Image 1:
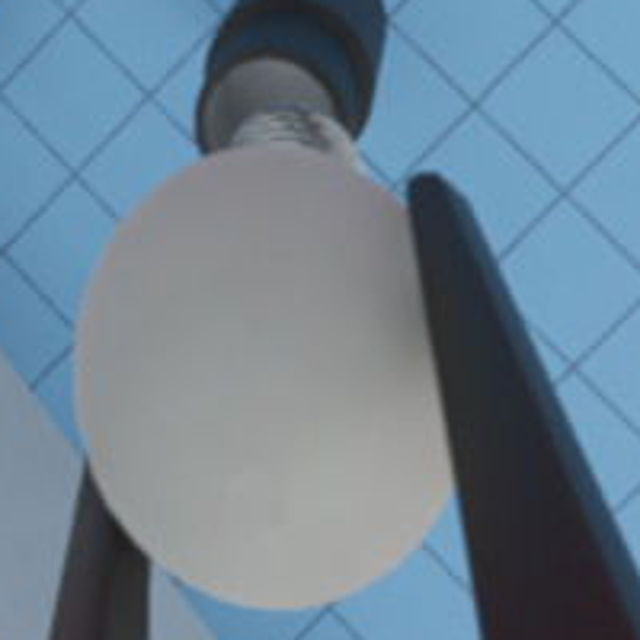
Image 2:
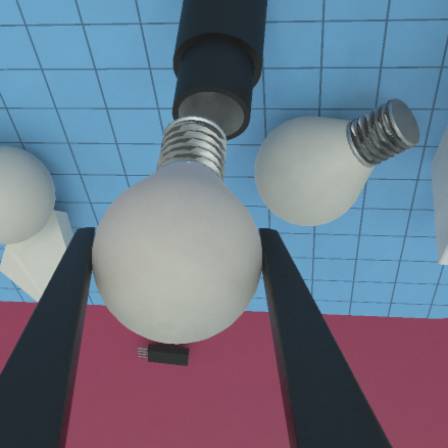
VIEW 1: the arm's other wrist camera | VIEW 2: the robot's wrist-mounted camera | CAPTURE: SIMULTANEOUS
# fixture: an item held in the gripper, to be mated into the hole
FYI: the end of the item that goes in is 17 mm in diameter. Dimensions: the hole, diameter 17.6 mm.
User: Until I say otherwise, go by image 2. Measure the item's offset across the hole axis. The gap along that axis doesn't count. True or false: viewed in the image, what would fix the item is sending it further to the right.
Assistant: True
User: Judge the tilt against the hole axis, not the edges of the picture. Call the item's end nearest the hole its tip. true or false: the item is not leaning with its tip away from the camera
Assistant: false
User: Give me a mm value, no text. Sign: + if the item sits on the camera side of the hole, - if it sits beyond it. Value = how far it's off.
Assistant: 3.1
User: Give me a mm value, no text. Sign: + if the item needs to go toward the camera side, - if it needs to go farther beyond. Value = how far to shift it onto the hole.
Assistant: -3.1
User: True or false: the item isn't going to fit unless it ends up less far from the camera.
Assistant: False
